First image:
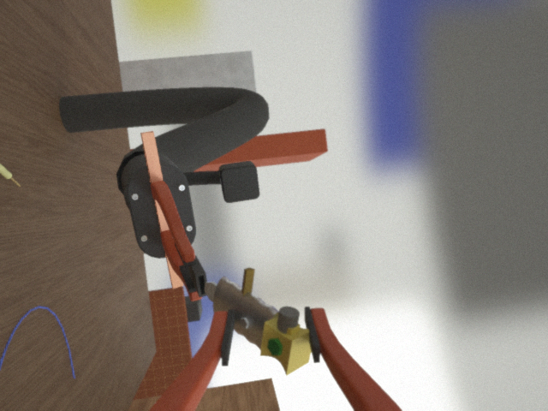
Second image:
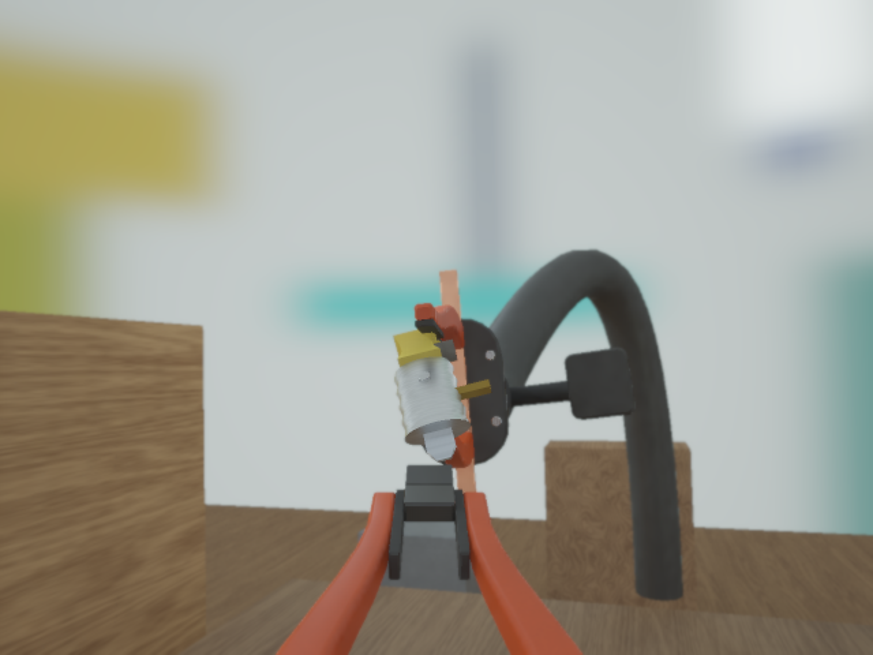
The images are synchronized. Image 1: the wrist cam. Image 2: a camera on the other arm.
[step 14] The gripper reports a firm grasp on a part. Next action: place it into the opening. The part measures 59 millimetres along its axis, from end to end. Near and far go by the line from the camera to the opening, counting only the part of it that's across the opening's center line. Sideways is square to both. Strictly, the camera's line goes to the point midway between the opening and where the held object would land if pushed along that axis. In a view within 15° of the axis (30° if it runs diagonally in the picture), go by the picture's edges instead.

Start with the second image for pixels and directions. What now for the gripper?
Tilt the part's back end 8.1 degrees right and 23.7 degrees away from the camera, pivoting on its leading end. Twist it 12.6 degrees counterclockwise, as seen from its back end. Shift the part 4 mm left. Then slide it straight in.

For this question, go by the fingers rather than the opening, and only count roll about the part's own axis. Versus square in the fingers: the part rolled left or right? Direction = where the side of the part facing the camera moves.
Left
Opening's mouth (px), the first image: [202, 285]
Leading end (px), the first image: [205, 286]
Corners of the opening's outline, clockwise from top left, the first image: [198, 276], [203, 275], [206, 293], [201, 294]
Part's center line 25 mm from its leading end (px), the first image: [241, 311]
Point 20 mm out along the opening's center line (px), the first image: [211, 303]
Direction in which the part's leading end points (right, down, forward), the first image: [-0.70, -0.29, 0.65]
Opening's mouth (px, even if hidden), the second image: [429, 473]
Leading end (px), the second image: [444, 459]
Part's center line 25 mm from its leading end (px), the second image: [430, 404]
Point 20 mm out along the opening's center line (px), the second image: [429, 447]
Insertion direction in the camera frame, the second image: [0.00, 0.19, -0.98]
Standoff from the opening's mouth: 11 mm
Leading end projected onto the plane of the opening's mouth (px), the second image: [444, 474]
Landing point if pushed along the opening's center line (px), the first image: [200, 277]
